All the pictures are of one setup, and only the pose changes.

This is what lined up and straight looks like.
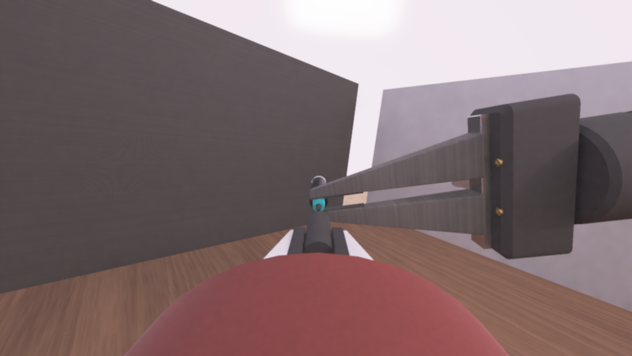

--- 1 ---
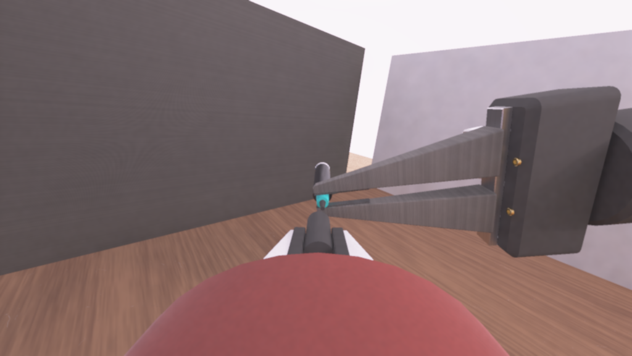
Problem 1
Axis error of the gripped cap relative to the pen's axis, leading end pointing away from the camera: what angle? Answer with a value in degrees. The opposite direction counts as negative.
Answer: 8.2
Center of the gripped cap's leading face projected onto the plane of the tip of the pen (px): (318, 209)

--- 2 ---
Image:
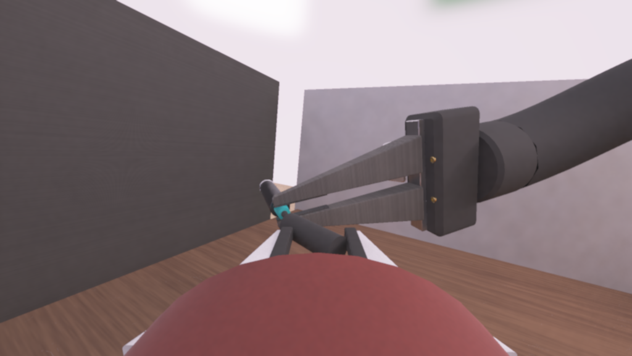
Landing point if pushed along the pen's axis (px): (284, 215)

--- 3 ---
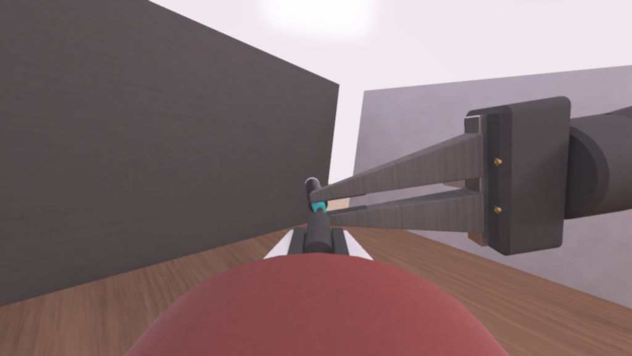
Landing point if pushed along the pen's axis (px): (316, 214)
